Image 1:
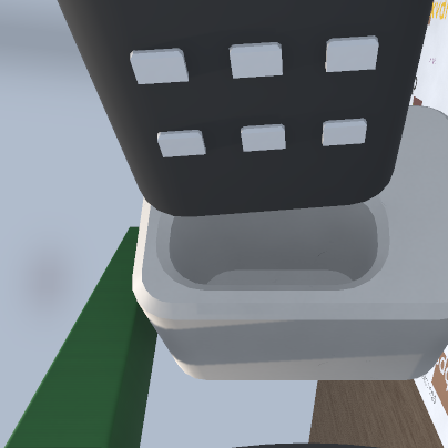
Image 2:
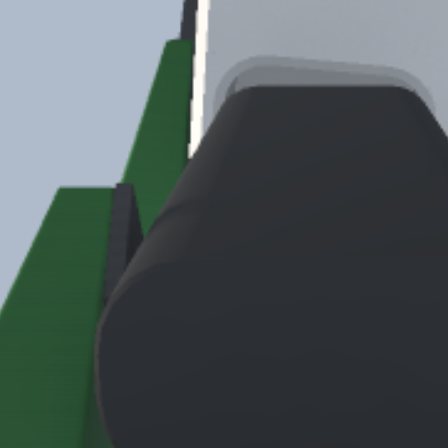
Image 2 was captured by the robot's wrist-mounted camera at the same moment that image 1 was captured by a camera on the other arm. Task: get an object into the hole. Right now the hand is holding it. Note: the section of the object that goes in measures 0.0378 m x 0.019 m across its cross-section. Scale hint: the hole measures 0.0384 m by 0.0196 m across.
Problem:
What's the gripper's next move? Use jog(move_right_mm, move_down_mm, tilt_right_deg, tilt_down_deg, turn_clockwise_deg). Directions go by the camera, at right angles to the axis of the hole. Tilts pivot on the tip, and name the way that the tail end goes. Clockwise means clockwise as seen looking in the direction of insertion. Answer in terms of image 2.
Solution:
jog(0.0, 0.0, 0, 0, 5)
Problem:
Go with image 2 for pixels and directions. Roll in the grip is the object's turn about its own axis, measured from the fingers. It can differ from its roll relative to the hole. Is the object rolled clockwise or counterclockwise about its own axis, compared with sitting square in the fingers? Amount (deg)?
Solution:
0 deg
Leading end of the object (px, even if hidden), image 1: (266, 158)
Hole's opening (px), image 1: (273, 231)
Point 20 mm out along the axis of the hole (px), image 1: (266, 166)
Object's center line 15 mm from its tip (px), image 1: (259, 86)
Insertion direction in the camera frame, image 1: [0.00, 0.44, 0.90]
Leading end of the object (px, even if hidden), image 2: (324, 140)
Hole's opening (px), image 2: (324, 123)
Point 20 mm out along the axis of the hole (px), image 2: (324, 138)
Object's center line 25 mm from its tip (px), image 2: (325, 163)
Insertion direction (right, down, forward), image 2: [-0.03, -0.28, 0.96]
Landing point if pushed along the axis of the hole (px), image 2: (324, 124)
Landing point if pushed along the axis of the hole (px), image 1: (273, 231)
